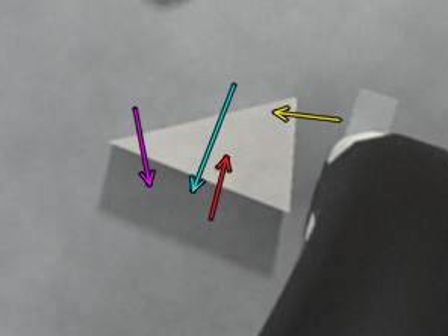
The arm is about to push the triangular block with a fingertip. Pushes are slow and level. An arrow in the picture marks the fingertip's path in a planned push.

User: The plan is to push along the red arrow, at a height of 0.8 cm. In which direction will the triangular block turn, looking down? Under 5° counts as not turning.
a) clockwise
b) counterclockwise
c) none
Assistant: c
